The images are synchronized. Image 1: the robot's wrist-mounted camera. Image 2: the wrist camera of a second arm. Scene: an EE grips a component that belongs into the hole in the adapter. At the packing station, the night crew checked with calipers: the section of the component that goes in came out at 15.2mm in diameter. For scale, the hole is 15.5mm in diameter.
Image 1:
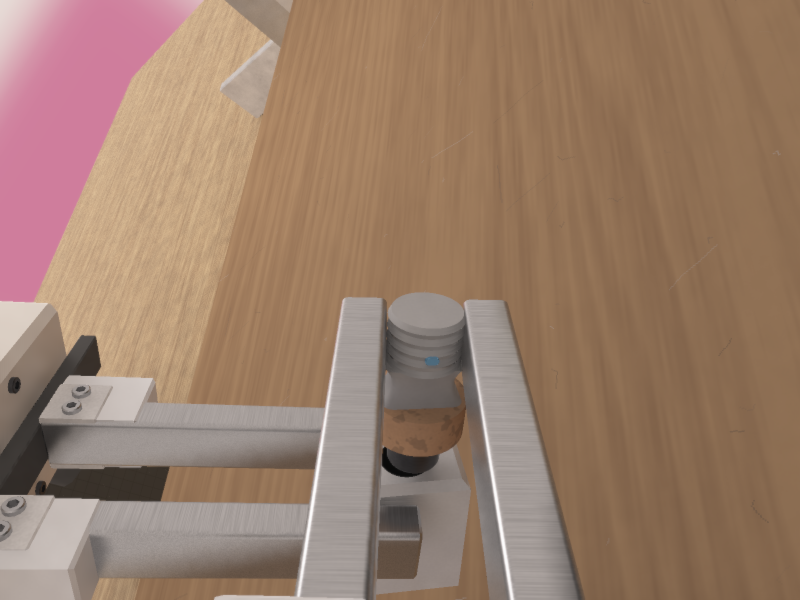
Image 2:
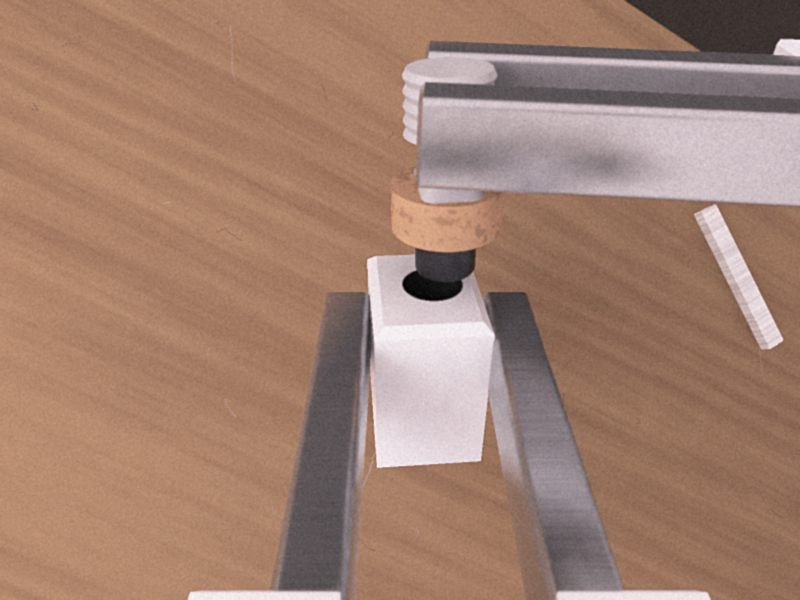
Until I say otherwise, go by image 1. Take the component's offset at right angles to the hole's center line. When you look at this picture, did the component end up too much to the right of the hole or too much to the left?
right
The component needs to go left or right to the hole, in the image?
Left
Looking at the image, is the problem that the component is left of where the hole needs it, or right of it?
It's right of it.
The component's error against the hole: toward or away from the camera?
Toward
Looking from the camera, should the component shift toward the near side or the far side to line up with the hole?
Far side
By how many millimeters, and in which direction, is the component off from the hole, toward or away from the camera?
2.9 mm toward the camera
